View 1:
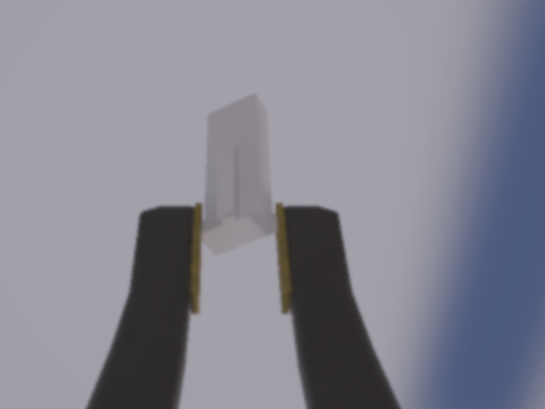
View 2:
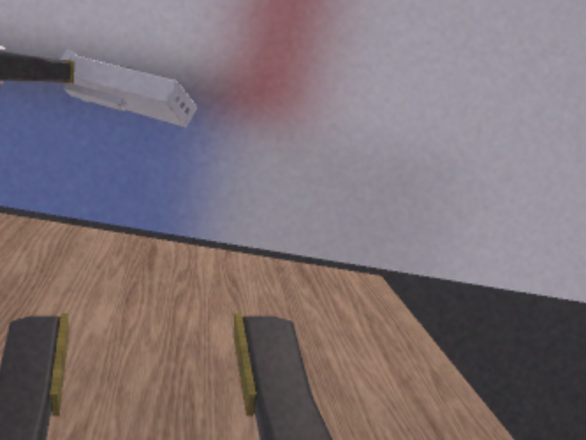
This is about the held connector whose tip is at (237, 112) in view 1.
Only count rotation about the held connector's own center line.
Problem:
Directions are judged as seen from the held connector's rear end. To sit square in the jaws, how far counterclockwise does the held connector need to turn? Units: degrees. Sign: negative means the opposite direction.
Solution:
-29

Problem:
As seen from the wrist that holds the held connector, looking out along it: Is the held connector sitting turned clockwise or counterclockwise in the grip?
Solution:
Counterclockwise

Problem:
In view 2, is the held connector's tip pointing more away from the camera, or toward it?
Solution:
Toward

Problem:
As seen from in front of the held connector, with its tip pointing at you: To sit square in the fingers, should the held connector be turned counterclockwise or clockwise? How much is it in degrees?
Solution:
Counterclockwise, 29 deg

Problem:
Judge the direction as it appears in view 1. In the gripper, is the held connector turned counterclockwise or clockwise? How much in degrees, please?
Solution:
Counterclockwise, 29 deg
